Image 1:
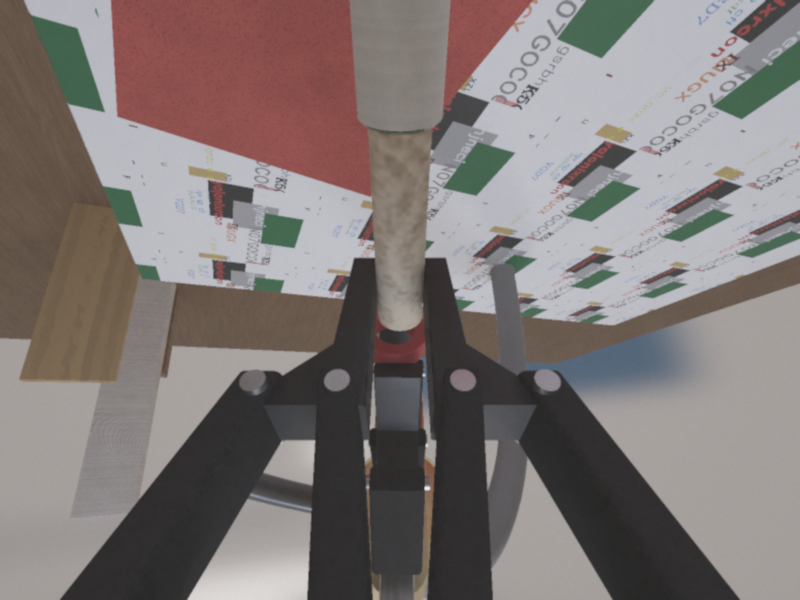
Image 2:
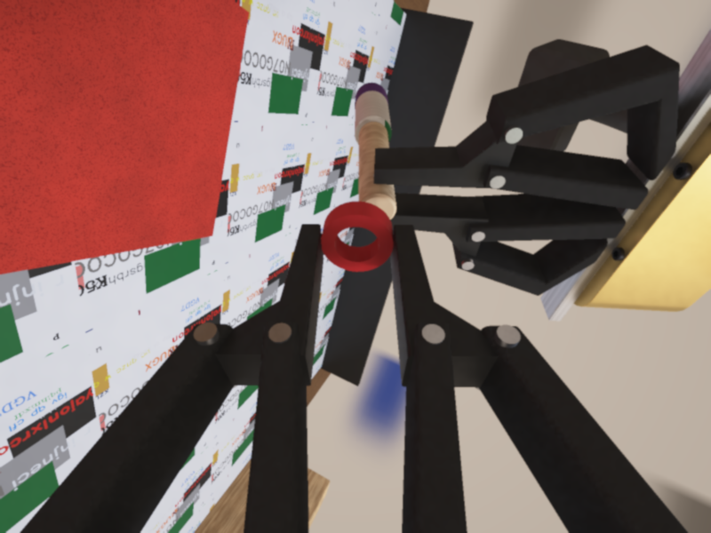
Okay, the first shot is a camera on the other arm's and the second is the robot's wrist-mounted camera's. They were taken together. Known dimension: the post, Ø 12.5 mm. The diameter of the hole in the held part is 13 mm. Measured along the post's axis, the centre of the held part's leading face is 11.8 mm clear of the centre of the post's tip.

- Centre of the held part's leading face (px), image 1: (394, 328)
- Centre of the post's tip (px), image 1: (399, 316)
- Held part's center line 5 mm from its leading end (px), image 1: (393, 338)
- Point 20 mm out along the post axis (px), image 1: (399, 360)
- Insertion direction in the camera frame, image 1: [0.00, -0.73, -0.68]
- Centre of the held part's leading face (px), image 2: (357, 230)
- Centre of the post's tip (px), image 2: (377, 211)
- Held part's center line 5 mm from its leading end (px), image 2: (357, 240)
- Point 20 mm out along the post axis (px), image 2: (379, 253)
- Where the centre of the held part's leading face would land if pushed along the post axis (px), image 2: (358, 206)
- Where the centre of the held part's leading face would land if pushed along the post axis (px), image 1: (394, 301)
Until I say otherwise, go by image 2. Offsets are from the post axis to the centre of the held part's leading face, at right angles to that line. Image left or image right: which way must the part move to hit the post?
Image right
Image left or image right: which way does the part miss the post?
Image left
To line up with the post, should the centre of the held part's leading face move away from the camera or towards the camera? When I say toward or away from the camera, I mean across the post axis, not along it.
Away
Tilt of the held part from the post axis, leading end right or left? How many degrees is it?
2° right
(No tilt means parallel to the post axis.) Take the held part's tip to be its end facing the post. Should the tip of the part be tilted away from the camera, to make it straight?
No
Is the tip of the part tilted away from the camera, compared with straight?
Yes
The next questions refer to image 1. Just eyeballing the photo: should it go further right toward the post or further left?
It should go further right.
